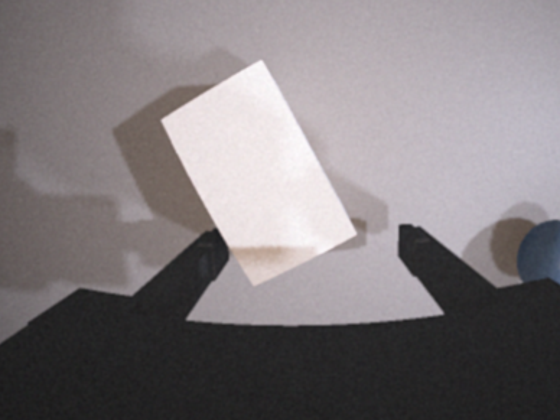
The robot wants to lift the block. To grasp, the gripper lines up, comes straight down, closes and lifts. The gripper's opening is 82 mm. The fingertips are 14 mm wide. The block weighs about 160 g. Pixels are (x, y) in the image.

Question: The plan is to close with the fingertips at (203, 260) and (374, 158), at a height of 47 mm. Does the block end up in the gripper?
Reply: Yes
